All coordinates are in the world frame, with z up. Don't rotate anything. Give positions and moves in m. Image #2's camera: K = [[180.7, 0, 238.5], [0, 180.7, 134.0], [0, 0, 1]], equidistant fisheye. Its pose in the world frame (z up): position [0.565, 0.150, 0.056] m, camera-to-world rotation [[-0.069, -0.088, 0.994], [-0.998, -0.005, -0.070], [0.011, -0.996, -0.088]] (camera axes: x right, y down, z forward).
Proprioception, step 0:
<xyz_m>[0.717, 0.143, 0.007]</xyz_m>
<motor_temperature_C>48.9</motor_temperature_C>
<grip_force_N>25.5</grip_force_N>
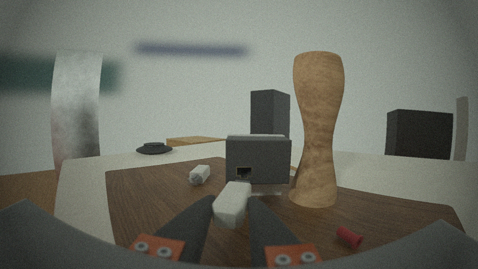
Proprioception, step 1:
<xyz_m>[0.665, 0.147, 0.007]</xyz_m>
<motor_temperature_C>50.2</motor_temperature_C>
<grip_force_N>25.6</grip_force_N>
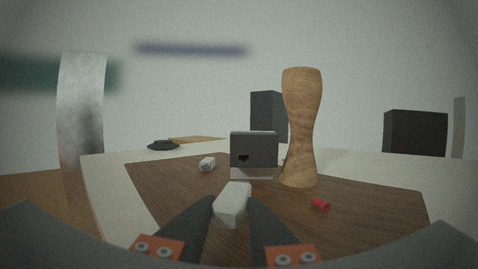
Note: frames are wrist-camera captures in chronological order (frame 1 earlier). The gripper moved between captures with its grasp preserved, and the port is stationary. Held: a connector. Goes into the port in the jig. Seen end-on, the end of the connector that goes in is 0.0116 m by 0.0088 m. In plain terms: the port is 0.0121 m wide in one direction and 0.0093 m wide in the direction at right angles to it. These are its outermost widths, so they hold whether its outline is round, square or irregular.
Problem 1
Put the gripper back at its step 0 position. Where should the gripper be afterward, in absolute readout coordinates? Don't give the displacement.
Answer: [0.717, 0.143, 0.007]
